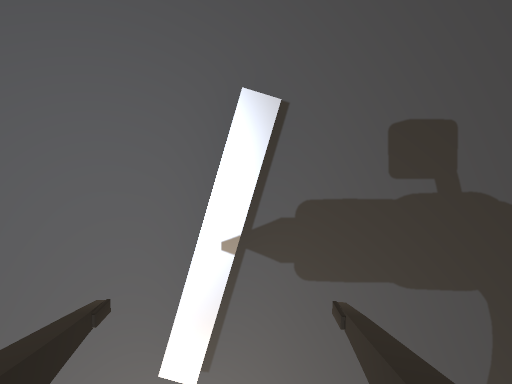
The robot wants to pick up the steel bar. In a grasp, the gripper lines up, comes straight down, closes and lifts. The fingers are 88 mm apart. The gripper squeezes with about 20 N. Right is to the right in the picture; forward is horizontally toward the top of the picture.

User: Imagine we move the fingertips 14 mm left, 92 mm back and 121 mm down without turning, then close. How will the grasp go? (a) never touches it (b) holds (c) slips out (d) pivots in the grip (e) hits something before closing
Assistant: d

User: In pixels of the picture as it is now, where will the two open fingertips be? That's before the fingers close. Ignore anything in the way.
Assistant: [155, 366] and [276, 367]

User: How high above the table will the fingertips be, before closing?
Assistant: 7 mm

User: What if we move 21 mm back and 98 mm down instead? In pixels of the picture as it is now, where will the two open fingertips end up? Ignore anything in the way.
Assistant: [165, 281] and [299, 283]

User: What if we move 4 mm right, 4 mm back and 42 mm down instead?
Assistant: [149, 281] and [322, 283]
